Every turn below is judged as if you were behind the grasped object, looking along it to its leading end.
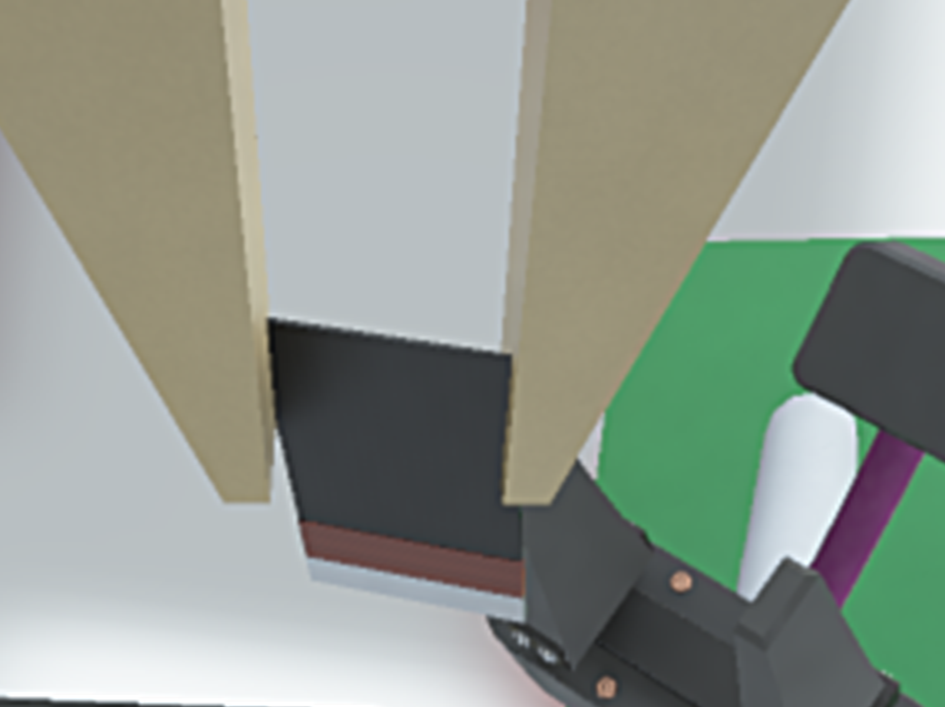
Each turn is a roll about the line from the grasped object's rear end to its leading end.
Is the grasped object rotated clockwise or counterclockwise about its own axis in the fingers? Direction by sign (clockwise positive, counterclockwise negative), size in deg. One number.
17.8
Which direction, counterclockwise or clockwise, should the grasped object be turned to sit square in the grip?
Counterclockwise
